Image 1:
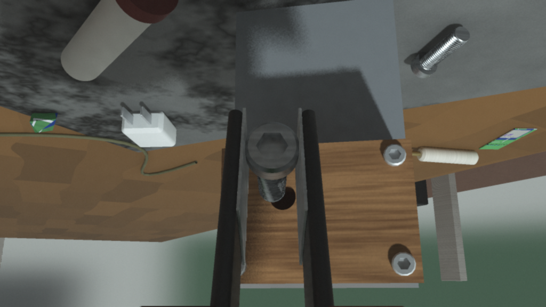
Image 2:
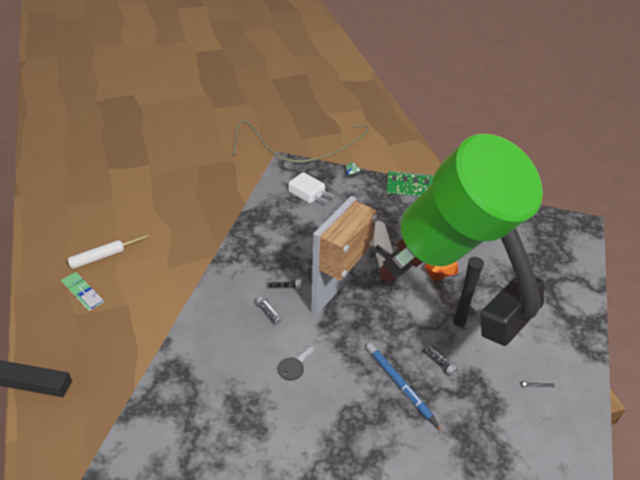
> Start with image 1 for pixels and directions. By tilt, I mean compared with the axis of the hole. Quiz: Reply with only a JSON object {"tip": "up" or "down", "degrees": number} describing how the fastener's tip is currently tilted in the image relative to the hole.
{"tip": "down", "degrees": 6}
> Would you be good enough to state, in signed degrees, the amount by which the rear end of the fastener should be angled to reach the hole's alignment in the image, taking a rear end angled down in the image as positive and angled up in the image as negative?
+6°
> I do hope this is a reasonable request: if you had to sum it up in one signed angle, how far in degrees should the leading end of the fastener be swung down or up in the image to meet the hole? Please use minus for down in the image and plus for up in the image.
+6°
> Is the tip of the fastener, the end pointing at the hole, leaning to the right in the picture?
No
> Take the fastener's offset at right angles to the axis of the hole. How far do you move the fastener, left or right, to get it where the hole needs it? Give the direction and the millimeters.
1 mm right
